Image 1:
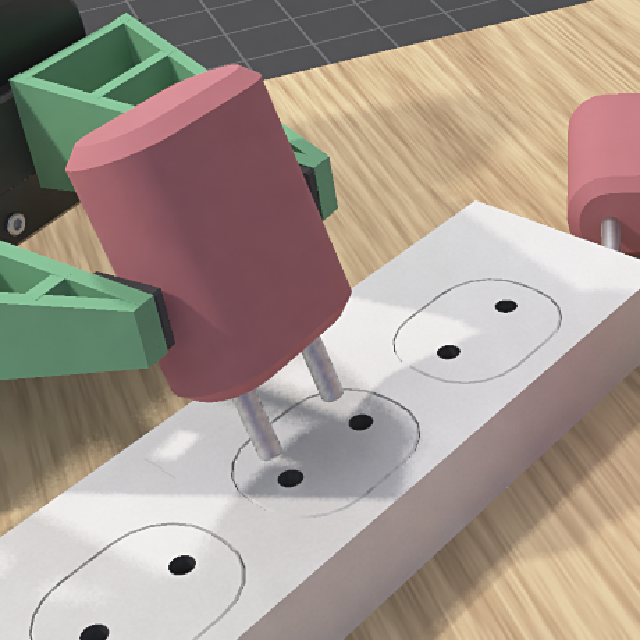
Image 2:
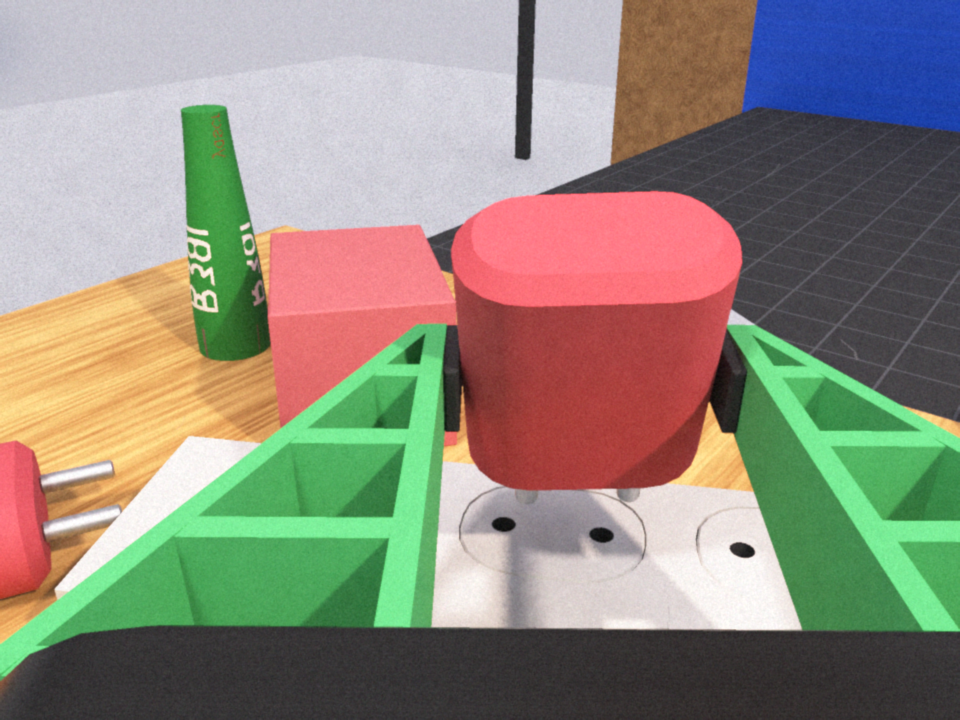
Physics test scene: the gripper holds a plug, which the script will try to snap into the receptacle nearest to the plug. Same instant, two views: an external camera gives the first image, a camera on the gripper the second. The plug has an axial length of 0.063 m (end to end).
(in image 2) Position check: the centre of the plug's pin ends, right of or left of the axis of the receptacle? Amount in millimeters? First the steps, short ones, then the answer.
Tip at [577, 495], receptacle at [552, 529]
Gap along the axis ≈ 8.8 mm
Pushed straight in, it lands at [574, 532]
Its miss has a component of 22.4 px right
Scale that way ≈ 5.2 px/mm
Offset = 22.4 / 5.2 = 4.3 mm
Answer: 4.3 mm right
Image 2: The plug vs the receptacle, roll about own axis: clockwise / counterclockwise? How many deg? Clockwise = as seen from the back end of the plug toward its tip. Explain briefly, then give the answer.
Across its tip, its midline runs from [515, 496] to [638, 493]
Matched to the receptacle, that would run from [516, 488] to [639, 501]
So it's rolled about 9° counterclockwise
Answer: 9 degrees counterclockwise
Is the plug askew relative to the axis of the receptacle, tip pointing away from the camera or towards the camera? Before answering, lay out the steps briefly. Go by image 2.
If it were straight, the plug would be seen about 55° from end-on
It's seen about 34° from end-on
Its back end leans 55 - 34 = 21° towards the camera, so its tip points away from the camera
Answer: Away
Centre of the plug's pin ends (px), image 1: [303, 425]
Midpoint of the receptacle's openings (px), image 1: [326, 449]
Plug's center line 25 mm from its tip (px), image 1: [249, 305]
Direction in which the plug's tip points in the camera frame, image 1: [0.35, 0.88, 0.32]
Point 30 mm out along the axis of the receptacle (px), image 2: [559, 394]
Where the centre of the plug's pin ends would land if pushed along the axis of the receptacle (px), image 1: [309, 462]
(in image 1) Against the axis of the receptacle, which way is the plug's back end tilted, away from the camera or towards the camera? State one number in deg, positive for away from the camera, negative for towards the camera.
16
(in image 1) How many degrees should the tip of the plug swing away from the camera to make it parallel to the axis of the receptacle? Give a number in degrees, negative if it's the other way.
16
